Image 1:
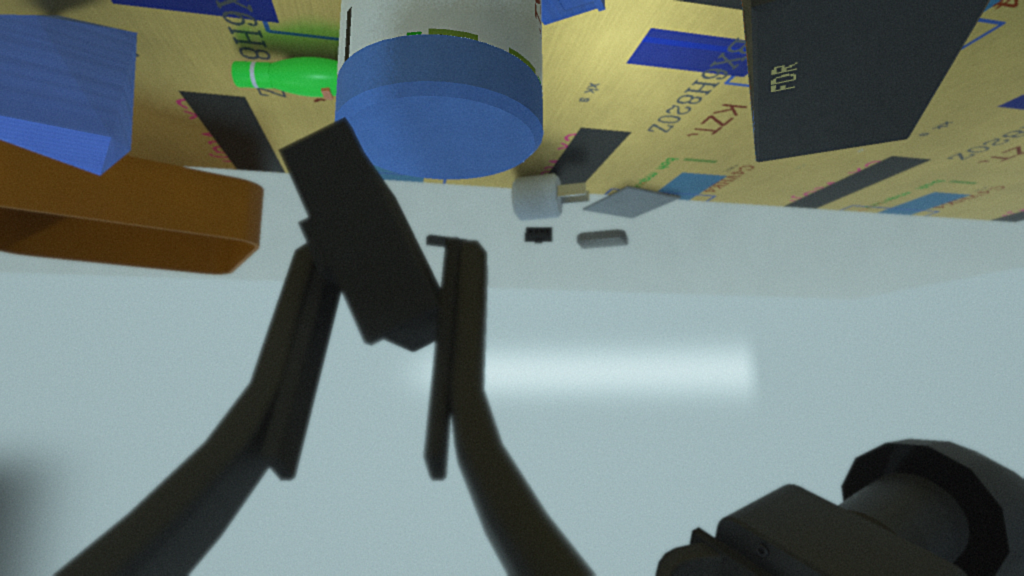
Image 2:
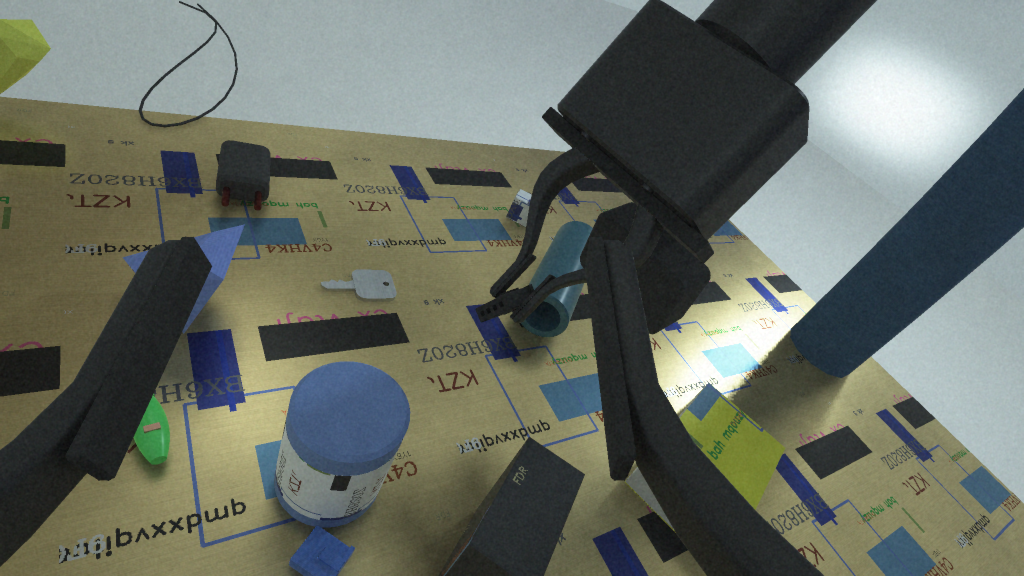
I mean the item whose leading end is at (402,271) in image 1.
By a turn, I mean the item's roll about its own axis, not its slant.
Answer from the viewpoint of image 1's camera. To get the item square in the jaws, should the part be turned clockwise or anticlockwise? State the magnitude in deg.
27.0° clockwise
